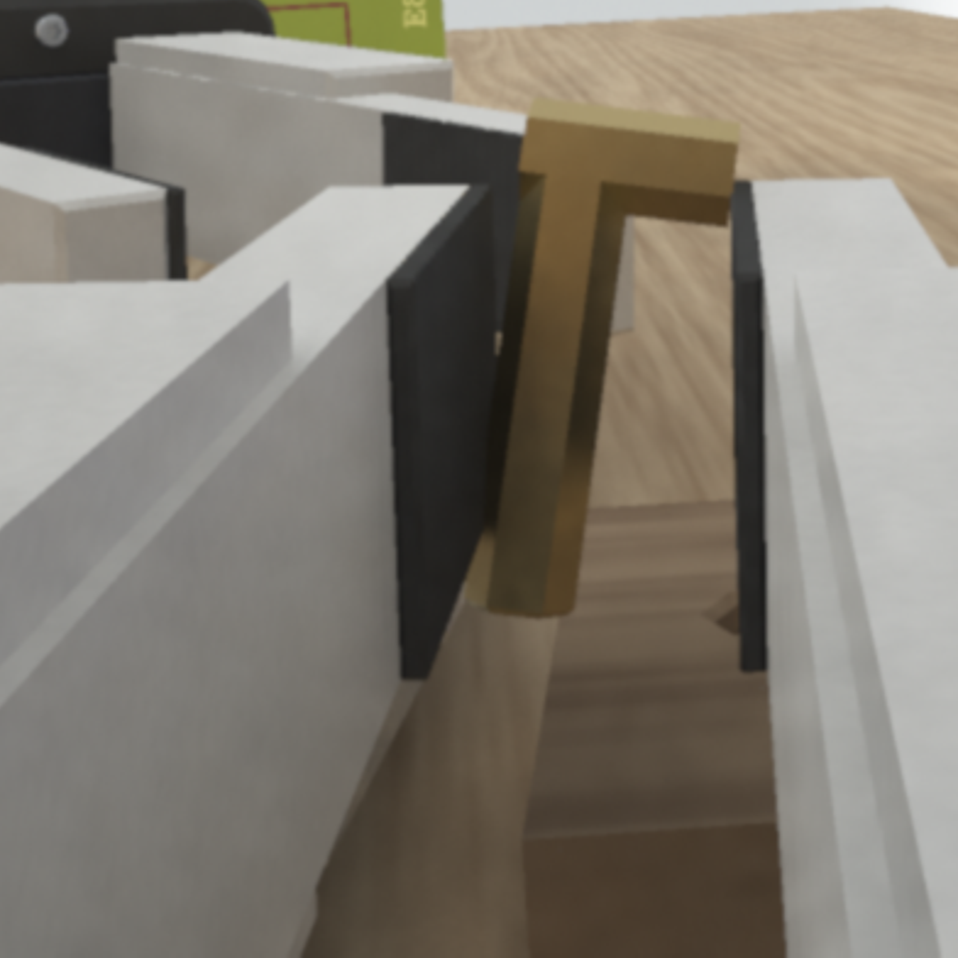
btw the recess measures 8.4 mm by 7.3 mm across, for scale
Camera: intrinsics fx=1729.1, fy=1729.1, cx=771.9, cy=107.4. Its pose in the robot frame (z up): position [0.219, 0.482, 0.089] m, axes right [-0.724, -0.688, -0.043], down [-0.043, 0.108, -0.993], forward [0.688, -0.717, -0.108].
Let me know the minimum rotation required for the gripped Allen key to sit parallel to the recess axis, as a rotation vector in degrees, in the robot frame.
[-17, -4, 0]
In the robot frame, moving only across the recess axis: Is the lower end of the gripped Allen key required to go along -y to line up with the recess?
yes
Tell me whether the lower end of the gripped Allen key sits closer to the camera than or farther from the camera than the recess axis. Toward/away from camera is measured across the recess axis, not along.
closer
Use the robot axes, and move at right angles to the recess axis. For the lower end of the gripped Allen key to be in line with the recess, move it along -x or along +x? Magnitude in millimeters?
1 mm -x
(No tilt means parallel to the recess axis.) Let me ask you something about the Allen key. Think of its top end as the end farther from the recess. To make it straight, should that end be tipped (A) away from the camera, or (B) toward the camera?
B
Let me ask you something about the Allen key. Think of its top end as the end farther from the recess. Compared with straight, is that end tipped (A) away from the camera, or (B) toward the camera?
A
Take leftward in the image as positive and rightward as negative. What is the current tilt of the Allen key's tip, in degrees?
10°
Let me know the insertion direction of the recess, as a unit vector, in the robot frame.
[0.00, 0.00, -1.00]
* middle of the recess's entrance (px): (762, 610)
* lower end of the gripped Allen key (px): (518, 610)
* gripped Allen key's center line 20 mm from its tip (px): (556, 333)
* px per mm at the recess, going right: 12.1
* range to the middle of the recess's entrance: 14.8 cm
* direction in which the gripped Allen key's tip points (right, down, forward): [-0.12, 0.98, -0.15]
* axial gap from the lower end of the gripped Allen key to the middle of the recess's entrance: 8 mm
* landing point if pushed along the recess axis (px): (524, 712)
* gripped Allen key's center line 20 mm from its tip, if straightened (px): (501, 339)
